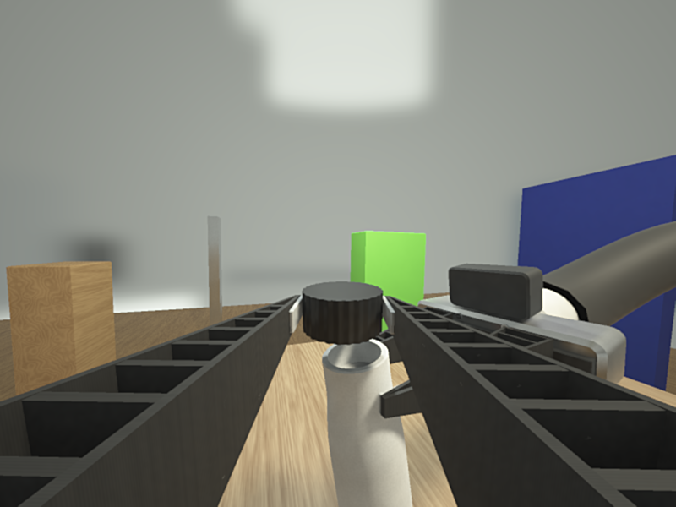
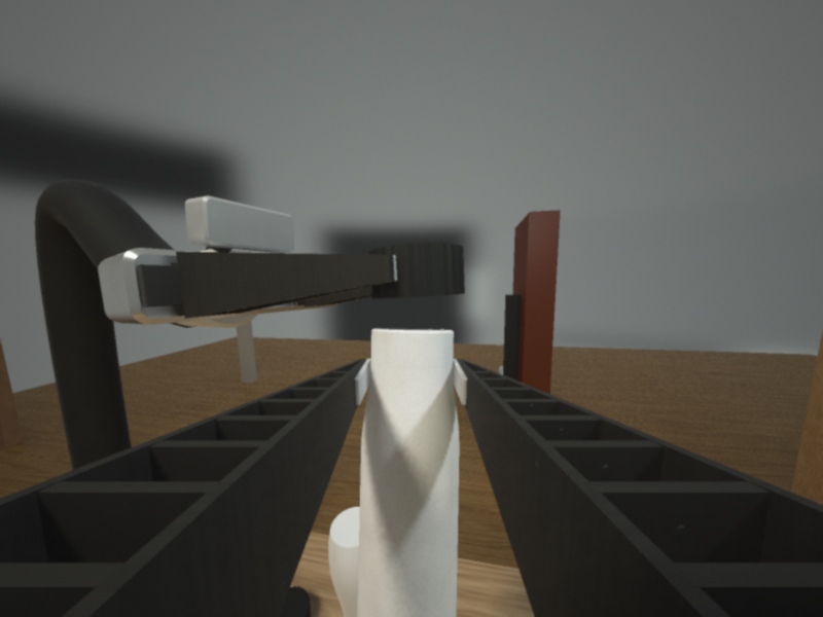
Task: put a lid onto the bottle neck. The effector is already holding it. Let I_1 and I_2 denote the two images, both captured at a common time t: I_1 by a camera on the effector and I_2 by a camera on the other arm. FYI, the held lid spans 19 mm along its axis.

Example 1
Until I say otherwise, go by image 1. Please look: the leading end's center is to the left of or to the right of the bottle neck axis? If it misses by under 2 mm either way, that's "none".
Left
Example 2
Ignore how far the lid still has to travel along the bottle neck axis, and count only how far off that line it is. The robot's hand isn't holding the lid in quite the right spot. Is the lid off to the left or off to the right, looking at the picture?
It's off to the left.
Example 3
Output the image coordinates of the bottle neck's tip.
(354, 352)
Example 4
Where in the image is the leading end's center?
(342, 326)
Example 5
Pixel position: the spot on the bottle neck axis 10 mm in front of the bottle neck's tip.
(351, 334)
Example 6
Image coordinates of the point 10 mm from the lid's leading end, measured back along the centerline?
(342, 307)
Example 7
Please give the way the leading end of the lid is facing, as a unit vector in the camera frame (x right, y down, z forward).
[0.00, 0.99, 0.12]
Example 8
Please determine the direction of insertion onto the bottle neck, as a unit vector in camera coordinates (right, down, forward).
[0.14, 0.98, 0.11]
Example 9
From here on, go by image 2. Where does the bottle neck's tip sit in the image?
(412, 329)
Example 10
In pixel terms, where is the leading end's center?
(418, 295)
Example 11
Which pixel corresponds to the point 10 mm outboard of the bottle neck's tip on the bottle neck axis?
(413, 305)
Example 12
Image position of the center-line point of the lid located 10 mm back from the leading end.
(417, 272)
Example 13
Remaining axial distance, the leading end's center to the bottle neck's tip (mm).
15 mm
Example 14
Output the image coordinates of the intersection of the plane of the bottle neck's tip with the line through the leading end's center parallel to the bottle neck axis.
(417, 329)
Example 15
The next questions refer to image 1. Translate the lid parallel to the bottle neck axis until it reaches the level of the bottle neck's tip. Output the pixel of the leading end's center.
(346, 353)
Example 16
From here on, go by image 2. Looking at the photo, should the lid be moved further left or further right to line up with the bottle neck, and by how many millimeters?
Further left, 2 mm
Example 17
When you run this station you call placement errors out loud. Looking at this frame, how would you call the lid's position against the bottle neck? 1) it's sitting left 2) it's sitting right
2
